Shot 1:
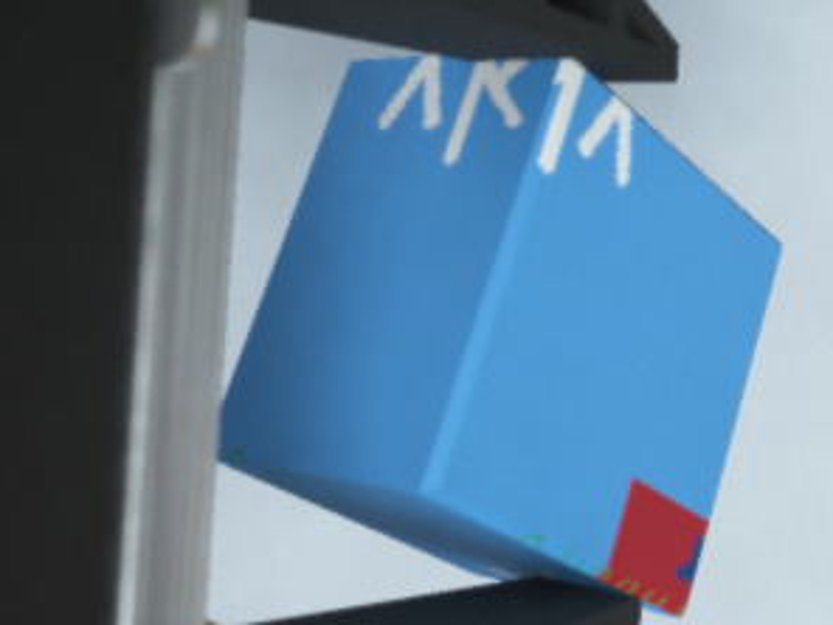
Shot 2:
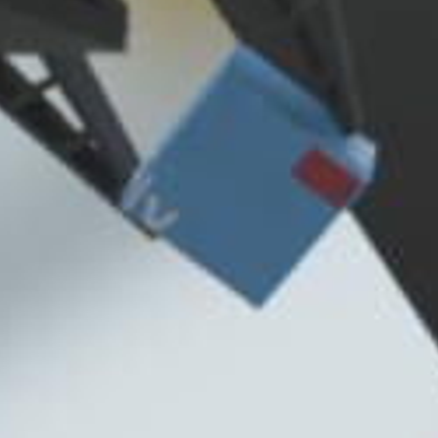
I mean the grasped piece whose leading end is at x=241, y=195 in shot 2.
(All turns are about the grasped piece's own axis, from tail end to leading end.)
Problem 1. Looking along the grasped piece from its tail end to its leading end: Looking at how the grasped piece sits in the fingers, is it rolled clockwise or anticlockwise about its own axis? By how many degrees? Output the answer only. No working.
22° clockwise
